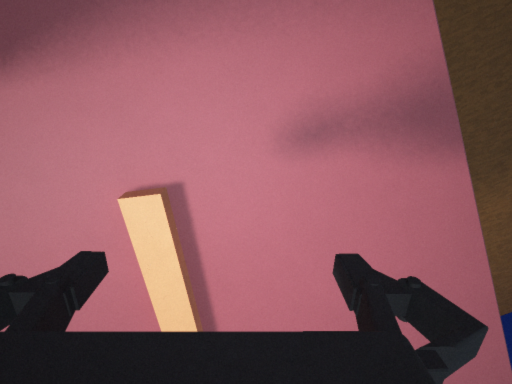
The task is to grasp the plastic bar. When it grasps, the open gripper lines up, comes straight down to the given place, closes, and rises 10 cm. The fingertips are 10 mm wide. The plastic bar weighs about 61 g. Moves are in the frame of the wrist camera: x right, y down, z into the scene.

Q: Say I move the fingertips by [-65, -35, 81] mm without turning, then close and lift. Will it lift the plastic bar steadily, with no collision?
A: No.

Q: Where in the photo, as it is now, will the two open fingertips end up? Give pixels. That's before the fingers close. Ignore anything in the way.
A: [79, 184] and [213, 186]

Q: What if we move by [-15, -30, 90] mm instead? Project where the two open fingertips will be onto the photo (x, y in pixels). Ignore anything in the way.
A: [153, 191] and [280, 193]

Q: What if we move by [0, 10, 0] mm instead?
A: [107, 285] and [333, 286]

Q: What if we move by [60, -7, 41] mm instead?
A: [251, 230] and [415, 232]

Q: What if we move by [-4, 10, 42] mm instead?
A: [141, 260] and [307, 262]
